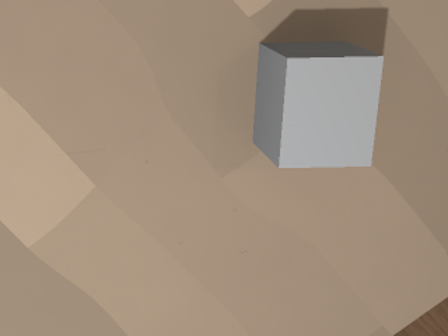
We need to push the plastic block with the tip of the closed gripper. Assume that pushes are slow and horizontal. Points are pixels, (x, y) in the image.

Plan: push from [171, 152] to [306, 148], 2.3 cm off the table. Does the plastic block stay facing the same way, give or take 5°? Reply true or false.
false

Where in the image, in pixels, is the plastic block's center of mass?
[313, 102]

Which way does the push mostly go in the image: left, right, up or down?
right
